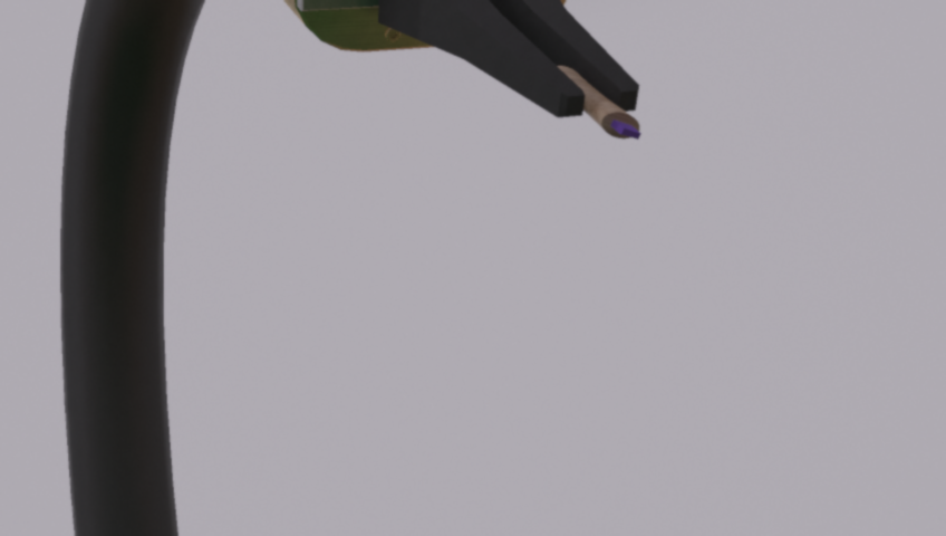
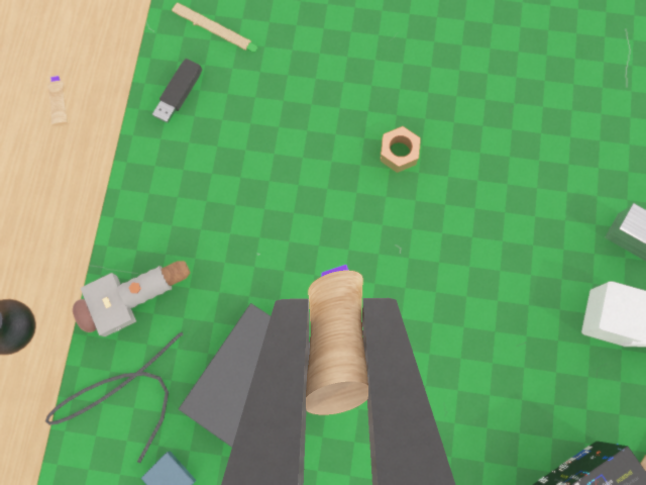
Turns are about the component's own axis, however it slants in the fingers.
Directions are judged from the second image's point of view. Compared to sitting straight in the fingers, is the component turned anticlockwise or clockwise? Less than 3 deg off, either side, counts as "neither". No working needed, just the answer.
anticlockwise
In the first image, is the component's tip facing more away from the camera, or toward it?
toward
